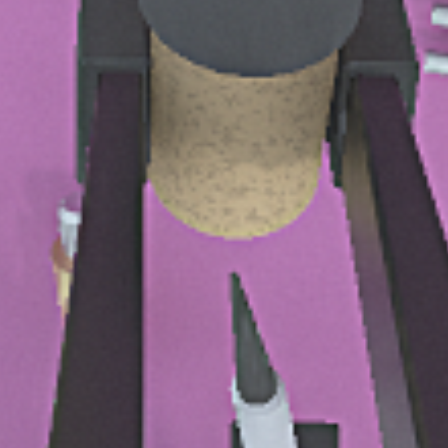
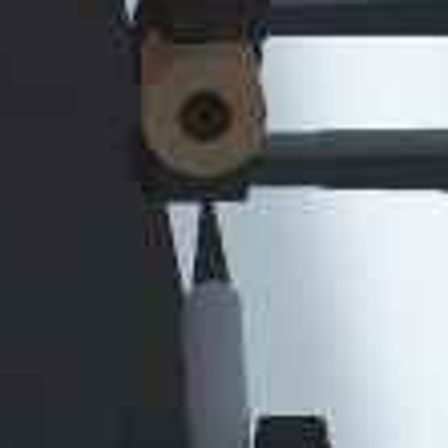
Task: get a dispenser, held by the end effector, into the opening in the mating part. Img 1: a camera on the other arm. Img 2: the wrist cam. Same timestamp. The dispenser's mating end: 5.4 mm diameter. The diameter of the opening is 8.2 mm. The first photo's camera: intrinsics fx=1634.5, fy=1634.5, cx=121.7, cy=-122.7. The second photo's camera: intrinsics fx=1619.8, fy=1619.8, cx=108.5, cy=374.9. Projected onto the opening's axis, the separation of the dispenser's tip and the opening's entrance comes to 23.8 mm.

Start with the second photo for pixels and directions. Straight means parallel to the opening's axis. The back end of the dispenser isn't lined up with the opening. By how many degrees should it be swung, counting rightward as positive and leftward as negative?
+2°
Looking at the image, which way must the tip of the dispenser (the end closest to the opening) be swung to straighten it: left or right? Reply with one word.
left
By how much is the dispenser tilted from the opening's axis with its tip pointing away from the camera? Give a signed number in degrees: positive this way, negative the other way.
-9
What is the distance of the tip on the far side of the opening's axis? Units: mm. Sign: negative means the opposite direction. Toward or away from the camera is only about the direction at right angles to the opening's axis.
1.1
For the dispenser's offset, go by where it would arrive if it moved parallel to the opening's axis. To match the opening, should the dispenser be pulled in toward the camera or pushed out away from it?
Pulled in
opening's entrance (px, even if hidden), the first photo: (233, 164)
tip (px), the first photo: (233, 275)
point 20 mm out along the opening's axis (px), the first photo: (224, 264)
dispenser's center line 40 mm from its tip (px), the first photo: (266, 430)
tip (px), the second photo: (206, 184)
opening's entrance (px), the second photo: (205, 117)
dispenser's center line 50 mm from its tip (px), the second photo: (217, 415)
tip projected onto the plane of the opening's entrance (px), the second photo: (198, 125)
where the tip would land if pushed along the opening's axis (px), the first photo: (245, 158)
